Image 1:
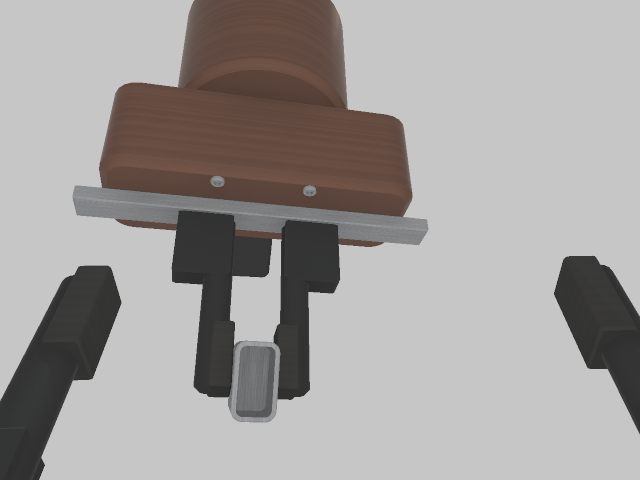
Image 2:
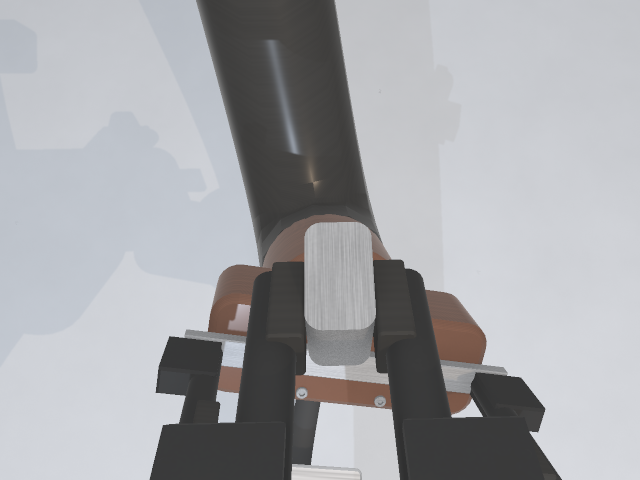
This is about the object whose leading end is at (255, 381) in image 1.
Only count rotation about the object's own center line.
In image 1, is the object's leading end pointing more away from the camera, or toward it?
Toward

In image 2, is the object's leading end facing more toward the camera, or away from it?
Away
